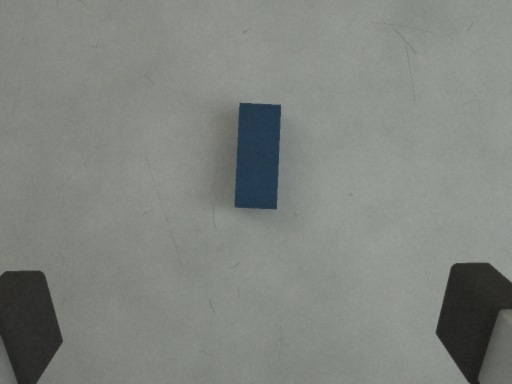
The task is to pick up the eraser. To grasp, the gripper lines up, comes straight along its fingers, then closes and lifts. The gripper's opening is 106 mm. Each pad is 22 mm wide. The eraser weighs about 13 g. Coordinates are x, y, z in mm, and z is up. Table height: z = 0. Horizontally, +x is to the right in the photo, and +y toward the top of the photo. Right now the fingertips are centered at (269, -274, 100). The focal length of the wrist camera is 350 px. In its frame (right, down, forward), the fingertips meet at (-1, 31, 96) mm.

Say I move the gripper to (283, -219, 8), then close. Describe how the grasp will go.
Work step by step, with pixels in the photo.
Open fingertips: (179, 159) and (372, 157)
Their height above the table: 8 mm
Way in: clear.
The fingers overlap it by 10 mm from their tips.
Width at the pads: 22 mm
Once gripped, the pads press on it head-on.
Weight: about 13 g
Center of mass: (257, 157)
The pads can hold that.
Answer: It's held firmly, and lifts cleanly.
